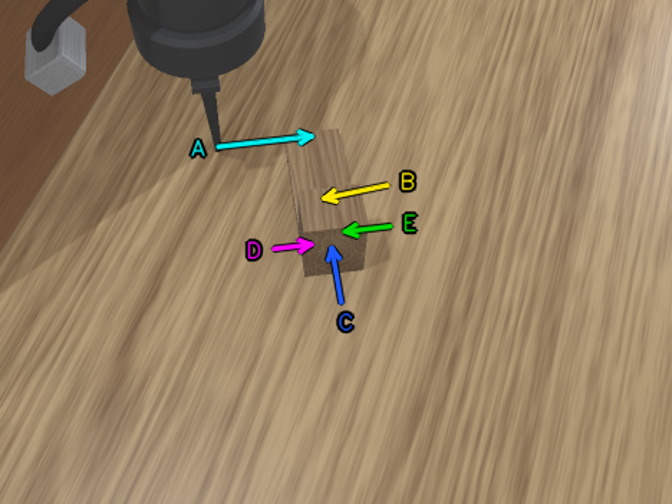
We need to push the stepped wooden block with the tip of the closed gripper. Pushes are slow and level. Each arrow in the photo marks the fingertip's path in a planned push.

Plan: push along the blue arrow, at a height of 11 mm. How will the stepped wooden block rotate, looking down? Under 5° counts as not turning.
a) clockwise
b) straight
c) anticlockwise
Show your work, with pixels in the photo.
The push goes from [341, 302] to [331, 248].
In the photo, it goes mostly up.
The center of mass is at [327, 214]. Projected to the push's height, it's at [327, 223].
The push's line passes through the center of mass.
Pushing up, through the center of mass, slides it with almost no turn.
Answer: b
